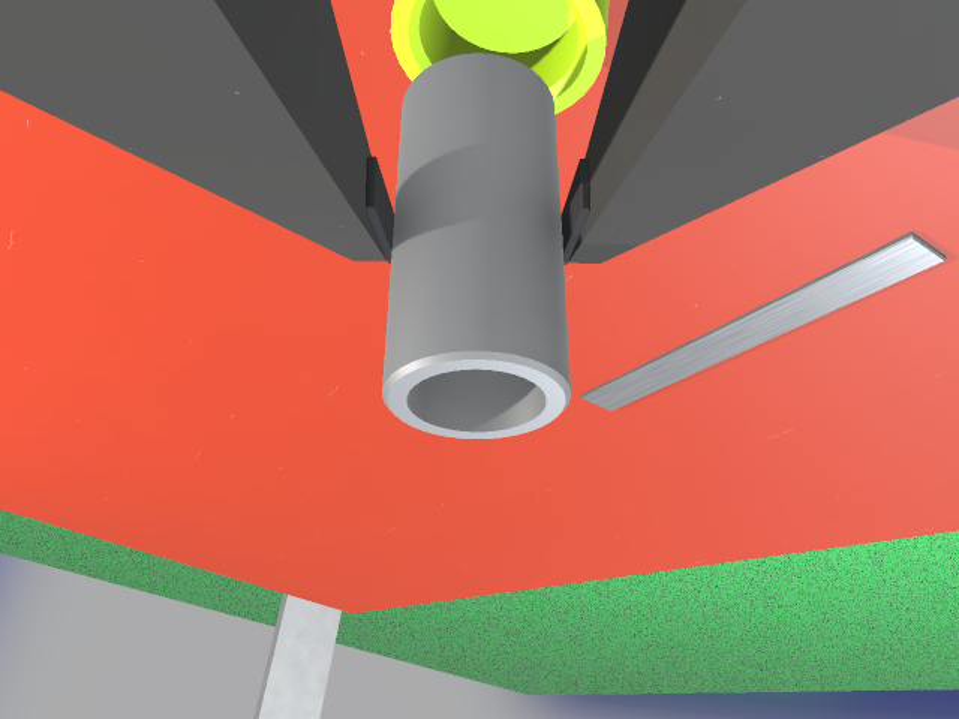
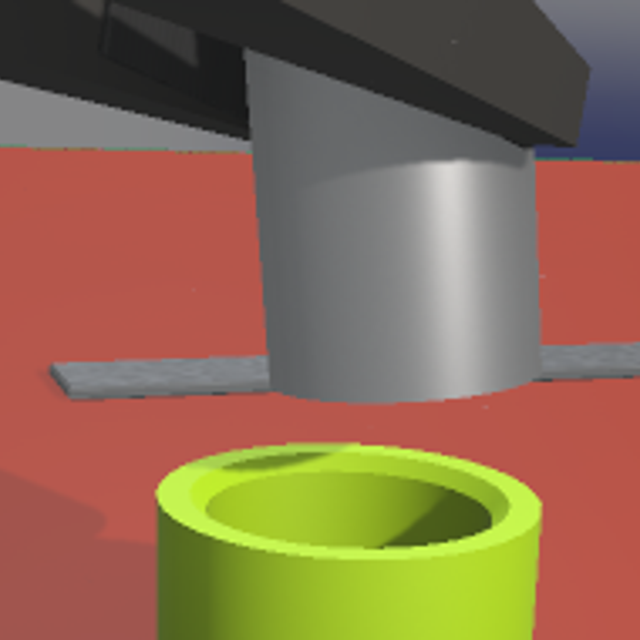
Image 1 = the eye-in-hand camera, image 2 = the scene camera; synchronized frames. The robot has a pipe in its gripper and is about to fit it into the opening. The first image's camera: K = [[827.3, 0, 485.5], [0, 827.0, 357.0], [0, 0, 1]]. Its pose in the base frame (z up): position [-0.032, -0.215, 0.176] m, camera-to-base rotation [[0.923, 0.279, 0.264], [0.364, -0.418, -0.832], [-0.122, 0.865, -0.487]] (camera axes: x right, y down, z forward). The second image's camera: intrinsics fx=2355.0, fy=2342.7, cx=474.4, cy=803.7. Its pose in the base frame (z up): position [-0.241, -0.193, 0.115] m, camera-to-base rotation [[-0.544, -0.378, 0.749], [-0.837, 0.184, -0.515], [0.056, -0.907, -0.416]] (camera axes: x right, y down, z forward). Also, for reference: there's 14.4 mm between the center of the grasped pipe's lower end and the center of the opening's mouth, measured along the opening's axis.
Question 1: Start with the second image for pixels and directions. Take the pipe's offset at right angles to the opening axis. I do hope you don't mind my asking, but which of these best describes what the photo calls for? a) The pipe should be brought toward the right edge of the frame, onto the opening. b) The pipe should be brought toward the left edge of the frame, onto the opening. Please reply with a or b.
b
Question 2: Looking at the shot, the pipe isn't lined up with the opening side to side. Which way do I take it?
Left
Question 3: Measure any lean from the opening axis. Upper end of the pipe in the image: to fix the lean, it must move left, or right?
right
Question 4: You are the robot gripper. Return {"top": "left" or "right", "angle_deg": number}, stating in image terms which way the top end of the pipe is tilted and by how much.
{"top": "left", "angle_deg": 6}
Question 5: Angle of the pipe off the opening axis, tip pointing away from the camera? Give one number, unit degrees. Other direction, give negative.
-4
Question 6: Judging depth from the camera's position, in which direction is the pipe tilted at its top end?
Away from the camera's position
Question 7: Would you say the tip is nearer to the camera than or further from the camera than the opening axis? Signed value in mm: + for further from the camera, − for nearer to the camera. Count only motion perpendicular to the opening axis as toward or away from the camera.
4.3
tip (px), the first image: (478, 115)
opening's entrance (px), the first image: (497, 44)
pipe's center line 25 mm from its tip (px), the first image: (478, 204)
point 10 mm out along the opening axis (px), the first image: (491, 76)
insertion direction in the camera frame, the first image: [0.12, -0.86, 0.49]
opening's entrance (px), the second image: (350, 497)
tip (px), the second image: (405, 376)
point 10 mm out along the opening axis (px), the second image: (353, 418)
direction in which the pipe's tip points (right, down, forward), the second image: [0.04, 0.93, 0.35]
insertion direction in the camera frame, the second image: [-0.06, 0.91, 0.42]
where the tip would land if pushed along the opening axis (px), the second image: (400, 489)
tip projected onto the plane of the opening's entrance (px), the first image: (486, 69)
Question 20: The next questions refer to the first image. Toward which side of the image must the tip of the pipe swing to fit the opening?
Right
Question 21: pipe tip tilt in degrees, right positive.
-7
